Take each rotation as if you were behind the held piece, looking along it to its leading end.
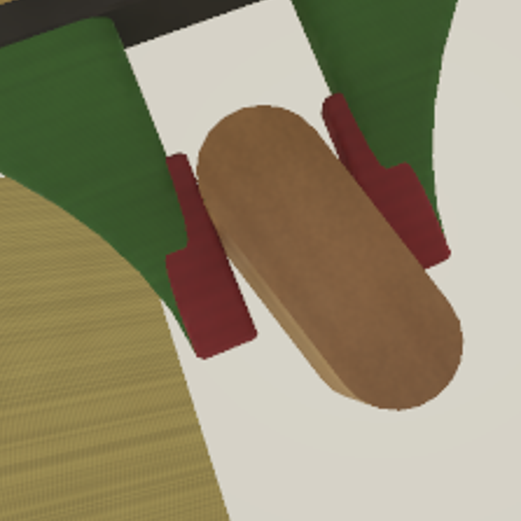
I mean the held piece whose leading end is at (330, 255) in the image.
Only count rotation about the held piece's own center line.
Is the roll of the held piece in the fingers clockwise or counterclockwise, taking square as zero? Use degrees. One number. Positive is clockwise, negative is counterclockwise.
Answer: 15.4

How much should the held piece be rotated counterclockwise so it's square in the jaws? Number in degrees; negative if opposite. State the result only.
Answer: 15.4
